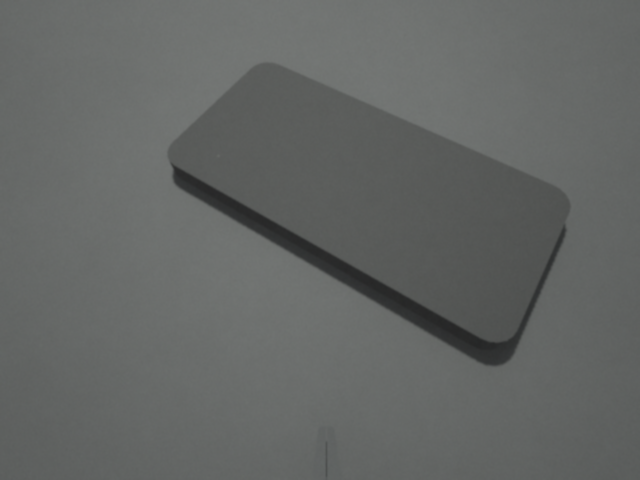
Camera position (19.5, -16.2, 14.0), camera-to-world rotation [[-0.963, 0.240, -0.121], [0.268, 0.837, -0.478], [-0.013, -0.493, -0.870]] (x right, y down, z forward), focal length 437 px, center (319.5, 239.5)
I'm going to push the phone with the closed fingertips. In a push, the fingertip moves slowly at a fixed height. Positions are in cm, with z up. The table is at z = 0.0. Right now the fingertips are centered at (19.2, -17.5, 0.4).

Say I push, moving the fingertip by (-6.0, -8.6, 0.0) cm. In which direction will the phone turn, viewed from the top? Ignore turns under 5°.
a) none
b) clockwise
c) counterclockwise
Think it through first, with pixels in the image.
The push goes from (326, 431) to (412, 161).
In the image, it goes mostly up.
The center of mass is at (359, 181).
The push's line passes right of the center of mass.
Pushing up, right of the center of mass, turns it counterclockwise.
Answer: c

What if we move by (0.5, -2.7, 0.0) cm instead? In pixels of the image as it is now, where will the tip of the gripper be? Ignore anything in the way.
(288, 348)

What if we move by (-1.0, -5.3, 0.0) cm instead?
(312, 263)
